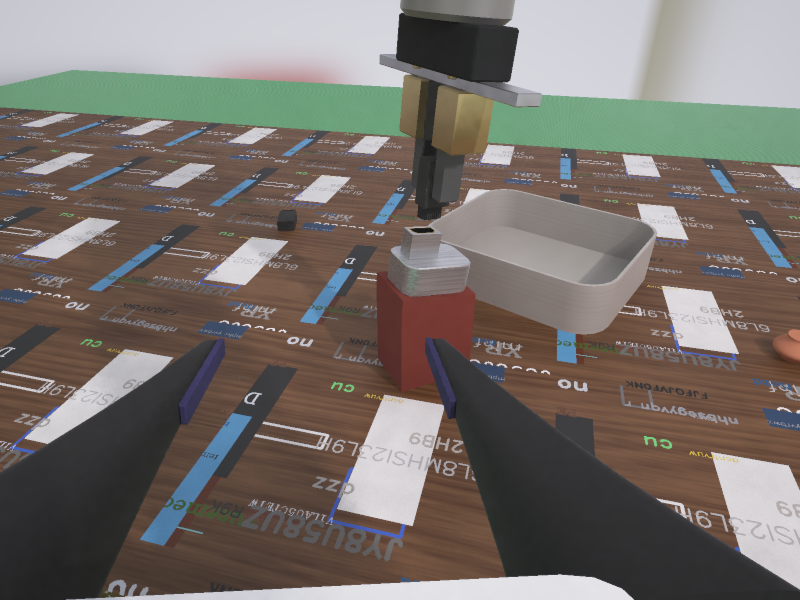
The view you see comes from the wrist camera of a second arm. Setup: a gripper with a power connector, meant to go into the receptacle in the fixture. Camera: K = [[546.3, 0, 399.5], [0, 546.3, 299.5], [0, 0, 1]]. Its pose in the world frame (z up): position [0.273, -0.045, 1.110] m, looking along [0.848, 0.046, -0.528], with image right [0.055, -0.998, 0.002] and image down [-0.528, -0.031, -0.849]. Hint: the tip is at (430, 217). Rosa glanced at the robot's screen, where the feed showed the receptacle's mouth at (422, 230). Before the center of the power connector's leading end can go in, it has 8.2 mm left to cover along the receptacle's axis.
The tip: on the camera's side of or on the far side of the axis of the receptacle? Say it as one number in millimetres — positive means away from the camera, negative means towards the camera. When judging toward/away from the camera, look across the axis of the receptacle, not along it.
2.4
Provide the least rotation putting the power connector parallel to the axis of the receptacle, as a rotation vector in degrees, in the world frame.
[3, 1, 0]
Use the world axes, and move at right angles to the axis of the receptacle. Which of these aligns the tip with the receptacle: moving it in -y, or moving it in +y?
+y
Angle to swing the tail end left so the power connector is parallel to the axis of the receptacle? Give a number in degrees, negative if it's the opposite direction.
-3
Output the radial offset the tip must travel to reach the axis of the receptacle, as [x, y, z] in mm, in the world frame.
[-2.2, 3.2, 0.6]
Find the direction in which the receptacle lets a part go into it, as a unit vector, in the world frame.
[-0.07, 0.13, -0.99]
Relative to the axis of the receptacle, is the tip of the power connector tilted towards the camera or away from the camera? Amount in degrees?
away, 2°
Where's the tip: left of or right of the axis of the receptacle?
right
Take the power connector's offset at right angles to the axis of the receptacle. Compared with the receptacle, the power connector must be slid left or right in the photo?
Left
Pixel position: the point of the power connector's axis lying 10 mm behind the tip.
(432, 201)
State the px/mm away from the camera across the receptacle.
0.6
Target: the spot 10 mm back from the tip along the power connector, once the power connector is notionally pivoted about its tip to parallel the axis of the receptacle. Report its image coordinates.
(432, 201)
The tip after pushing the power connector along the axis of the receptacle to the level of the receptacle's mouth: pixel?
(428, 229)
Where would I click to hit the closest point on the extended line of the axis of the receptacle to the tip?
(424, 217)
